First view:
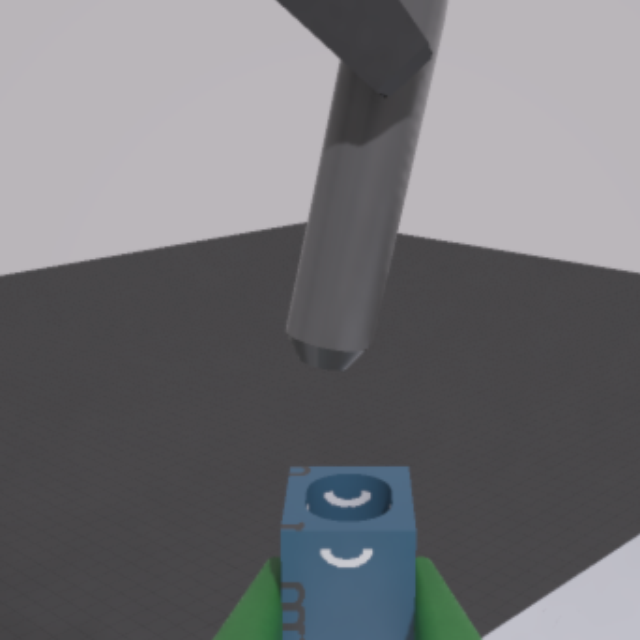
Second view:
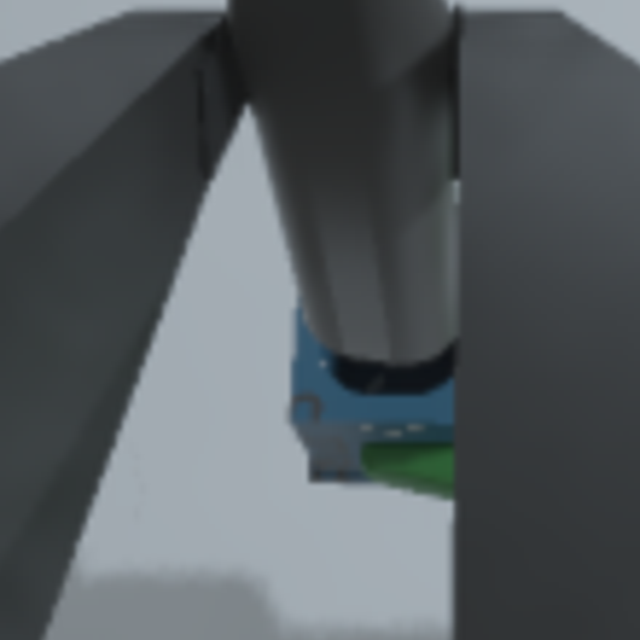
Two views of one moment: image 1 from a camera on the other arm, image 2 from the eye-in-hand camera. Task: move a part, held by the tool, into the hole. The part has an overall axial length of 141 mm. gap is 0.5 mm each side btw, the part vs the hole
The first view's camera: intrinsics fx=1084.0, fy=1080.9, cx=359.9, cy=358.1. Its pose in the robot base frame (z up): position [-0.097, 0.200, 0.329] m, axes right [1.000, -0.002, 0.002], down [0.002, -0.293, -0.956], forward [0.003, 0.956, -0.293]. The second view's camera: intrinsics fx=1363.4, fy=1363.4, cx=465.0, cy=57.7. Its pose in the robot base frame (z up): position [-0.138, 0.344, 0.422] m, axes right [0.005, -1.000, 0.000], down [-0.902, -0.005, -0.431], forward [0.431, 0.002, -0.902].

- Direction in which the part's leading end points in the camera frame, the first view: [-0.21, 0.94, 0.26]

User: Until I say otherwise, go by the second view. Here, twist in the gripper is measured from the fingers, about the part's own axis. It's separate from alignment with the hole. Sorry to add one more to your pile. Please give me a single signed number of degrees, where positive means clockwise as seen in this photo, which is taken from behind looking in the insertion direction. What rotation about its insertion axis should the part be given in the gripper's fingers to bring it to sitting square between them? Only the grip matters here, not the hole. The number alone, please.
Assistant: -11

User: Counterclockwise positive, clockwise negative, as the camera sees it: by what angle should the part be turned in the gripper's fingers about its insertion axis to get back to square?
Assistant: 11°
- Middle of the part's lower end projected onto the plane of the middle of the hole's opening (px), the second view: (395, 370)
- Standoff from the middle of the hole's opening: 22.2 mm
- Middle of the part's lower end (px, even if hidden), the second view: (385, 322)
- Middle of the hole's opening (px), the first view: (349, 496)
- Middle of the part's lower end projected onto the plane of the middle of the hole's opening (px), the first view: (325, 497)
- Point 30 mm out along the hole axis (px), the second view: (378, 267)

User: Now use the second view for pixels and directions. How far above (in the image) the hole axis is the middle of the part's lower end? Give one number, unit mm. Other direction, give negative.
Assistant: -3.6
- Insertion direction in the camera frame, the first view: [0.00, 0.96, 0.29]
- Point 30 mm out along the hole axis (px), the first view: (349, 308)

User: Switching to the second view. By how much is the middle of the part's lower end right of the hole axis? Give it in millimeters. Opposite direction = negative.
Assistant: 0.4
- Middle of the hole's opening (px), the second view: (393, 340)

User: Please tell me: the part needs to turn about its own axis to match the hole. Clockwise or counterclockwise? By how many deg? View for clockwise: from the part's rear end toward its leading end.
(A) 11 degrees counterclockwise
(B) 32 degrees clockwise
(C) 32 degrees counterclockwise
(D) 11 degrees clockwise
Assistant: A
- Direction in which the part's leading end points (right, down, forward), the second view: [0.02, 0.61, 0.79]

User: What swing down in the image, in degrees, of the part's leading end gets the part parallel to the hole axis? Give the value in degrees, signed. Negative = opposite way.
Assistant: -12
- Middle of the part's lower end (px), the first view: (324, 359)
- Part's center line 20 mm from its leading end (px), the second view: (370, 224)
